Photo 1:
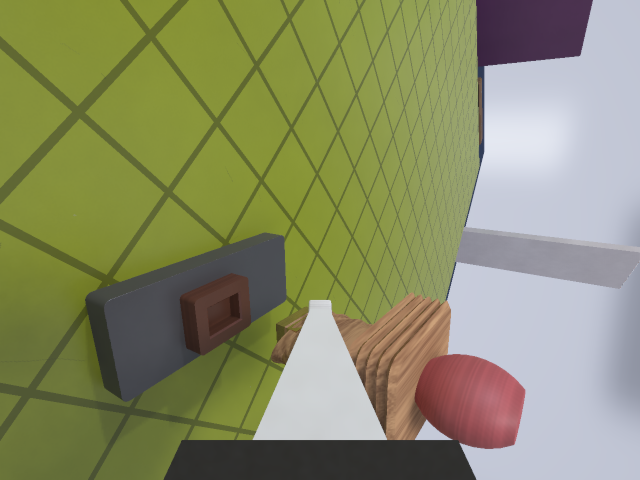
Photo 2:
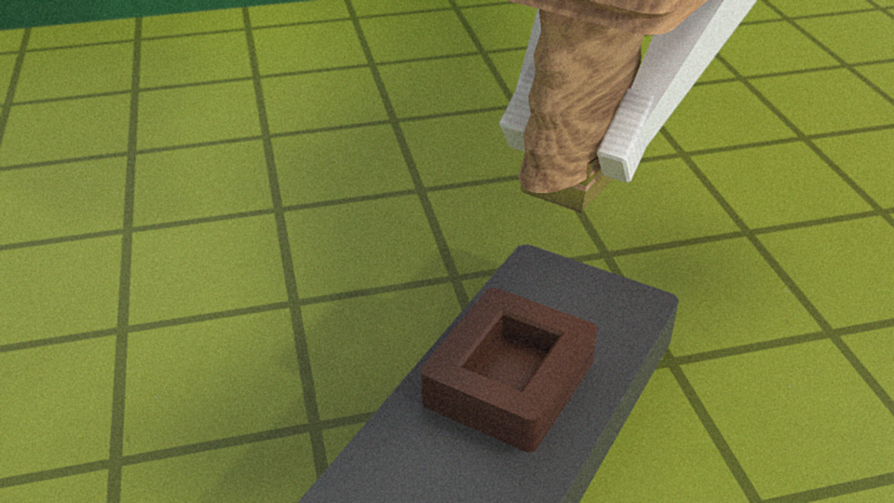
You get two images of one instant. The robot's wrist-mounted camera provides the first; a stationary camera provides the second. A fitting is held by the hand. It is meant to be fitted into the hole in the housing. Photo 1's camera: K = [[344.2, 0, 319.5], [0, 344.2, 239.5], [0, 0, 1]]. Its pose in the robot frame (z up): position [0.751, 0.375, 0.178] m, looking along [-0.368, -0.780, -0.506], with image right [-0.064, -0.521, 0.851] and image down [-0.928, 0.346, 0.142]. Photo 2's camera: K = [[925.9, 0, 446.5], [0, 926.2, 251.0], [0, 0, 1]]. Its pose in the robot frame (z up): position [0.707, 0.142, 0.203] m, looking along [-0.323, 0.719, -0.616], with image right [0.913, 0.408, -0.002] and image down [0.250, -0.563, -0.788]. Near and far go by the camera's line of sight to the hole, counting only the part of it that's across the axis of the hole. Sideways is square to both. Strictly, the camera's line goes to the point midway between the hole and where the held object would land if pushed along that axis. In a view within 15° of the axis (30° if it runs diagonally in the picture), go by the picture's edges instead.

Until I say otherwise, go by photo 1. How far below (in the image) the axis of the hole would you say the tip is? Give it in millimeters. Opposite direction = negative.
-3.3
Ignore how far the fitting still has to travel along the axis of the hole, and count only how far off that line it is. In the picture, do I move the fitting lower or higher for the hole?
Move it lower in the picture.
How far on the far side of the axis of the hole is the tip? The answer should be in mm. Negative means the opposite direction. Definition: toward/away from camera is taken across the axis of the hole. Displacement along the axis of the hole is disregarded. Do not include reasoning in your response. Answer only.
-9.0
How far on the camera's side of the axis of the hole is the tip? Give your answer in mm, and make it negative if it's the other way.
9.0
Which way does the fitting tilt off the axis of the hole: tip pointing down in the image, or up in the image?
Up
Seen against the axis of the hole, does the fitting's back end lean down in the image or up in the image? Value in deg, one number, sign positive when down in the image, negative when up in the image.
1.9
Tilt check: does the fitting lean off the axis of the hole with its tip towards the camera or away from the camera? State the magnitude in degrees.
Away, 4.9°
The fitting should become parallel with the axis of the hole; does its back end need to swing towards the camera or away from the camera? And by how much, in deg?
Away, 4.9°
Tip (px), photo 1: (291,328)
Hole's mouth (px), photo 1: (225,314)
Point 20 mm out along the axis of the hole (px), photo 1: (257,325)
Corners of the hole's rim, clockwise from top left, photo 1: (208,309), (239,293), (241,318), (211,337)
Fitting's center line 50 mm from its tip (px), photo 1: (411,374)
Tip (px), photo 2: (570,184)
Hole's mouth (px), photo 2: (511,348)
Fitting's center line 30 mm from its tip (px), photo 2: (594,33)
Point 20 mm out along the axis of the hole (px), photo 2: (515,278)
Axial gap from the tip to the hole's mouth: 43.0 mm
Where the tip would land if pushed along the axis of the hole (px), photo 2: (554,347)
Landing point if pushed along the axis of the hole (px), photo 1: (216,303)
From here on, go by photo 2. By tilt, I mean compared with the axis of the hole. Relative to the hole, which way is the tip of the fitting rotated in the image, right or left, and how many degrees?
Left, 3.3 degrees
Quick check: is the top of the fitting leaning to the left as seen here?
No.
